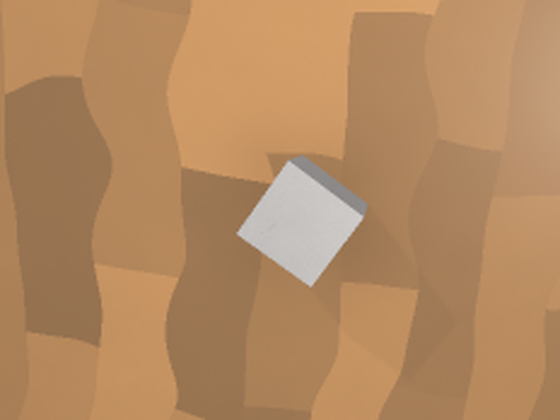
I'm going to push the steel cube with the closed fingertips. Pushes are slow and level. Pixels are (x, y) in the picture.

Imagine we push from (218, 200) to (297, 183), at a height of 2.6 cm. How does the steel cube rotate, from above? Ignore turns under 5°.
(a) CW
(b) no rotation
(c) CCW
a
